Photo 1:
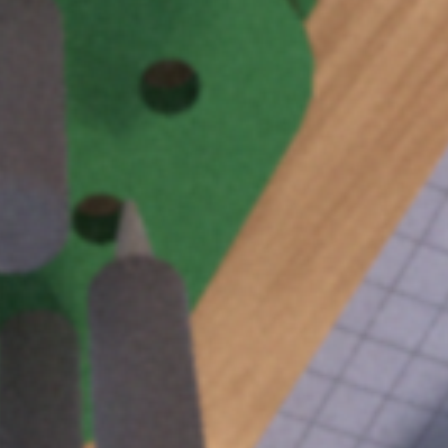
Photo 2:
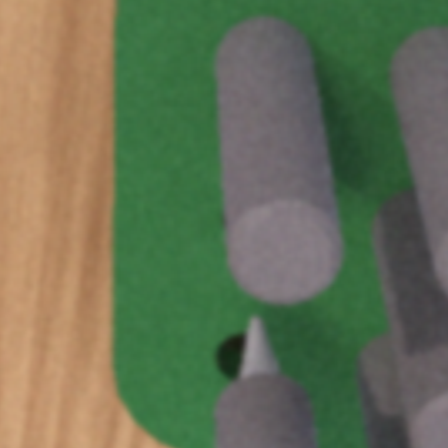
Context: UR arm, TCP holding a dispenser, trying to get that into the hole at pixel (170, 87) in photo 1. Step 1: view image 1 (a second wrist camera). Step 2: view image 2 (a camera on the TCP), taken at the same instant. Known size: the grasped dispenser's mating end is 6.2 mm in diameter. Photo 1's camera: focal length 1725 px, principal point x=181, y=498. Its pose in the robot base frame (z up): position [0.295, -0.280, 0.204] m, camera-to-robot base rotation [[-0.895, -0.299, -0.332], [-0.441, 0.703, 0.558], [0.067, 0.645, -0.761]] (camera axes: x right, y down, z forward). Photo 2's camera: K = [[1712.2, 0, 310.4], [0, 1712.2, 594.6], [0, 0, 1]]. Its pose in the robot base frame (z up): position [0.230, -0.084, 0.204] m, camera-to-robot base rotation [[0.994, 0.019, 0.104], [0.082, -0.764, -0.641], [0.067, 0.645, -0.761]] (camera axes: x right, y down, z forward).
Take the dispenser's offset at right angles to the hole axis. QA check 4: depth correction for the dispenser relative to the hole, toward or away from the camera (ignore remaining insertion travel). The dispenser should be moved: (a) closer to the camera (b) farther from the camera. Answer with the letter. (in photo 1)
a
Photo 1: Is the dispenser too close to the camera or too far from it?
Too far
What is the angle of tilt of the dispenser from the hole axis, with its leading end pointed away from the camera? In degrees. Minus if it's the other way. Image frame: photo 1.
0
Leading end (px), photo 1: x=129, y=204
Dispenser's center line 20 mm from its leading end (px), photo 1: x=137, y=299
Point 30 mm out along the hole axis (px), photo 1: x=187, y=220
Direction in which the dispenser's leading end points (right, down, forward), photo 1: [-0.07, -0.65, 0.76]
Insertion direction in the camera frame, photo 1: [-0.07, -0.65, 0.76]
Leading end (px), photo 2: x=256, y=321
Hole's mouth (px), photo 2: x=243, y=357
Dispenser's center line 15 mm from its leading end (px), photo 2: x=261, y=391
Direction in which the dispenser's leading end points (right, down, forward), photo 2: [-0.07, -0.65, 0.76]
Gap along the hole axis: 9.6 mm
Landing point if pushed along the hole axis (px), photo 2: x=252, y=280
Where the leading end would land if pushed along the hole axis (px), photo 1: x=125, y=163
